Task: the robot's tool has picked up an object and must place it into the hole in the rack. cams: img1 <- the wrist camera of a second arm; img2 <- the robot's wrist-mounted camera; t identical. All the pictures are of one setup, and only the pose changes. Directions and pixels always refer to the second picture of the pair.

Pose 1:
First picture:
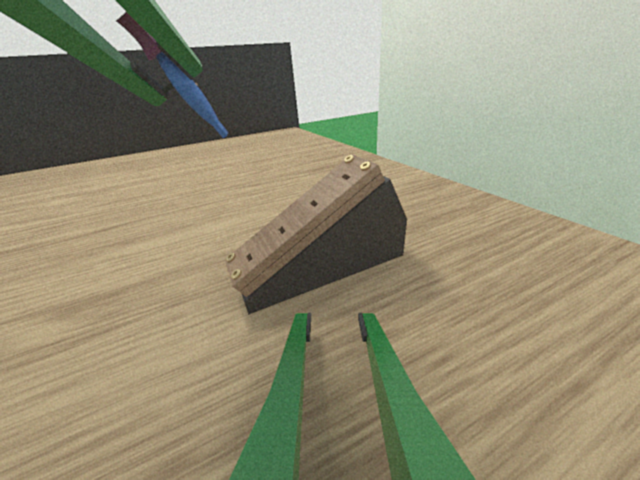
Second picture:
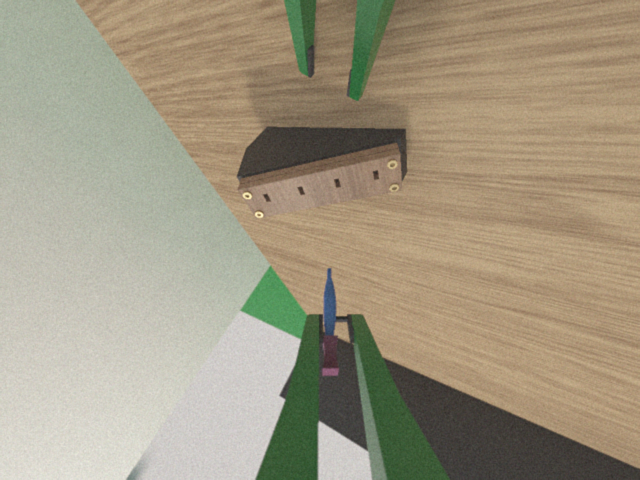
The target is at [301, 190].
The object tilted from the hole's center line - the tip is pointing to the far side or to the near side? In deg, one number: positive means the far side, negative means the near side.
0
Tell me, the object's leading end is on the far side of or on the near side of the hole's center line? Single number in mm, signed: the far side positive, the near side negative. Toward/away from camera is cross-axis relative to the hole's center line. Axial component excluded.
12.9

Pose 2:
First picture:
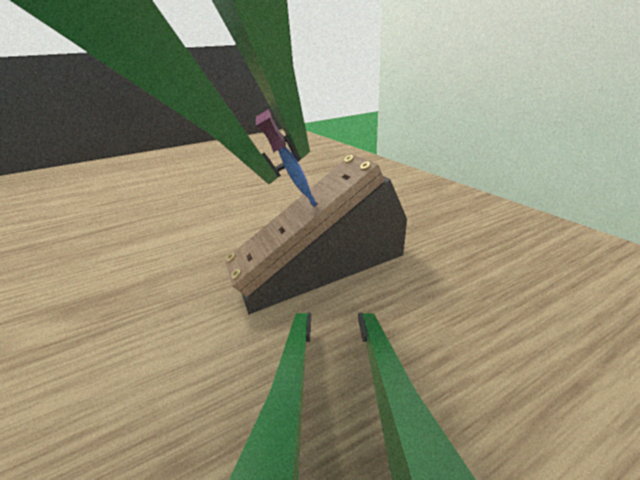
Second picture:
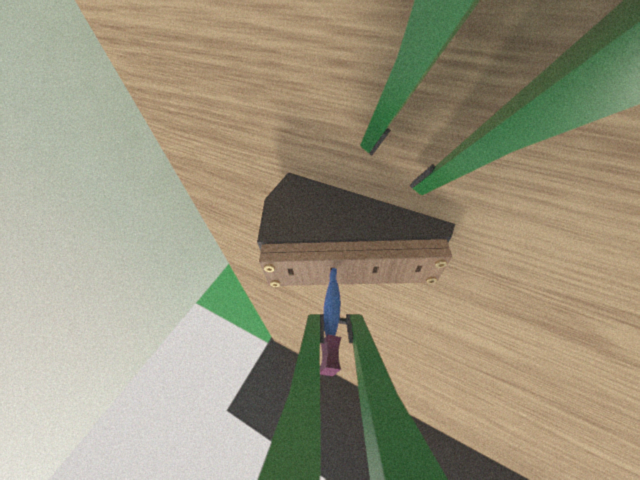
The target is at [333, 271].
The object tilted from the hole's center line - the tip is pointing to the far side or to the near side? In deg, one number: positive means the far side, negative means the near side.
3
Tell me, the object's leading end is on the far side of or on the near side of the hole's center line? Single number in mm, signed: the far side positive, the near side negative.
-2.4
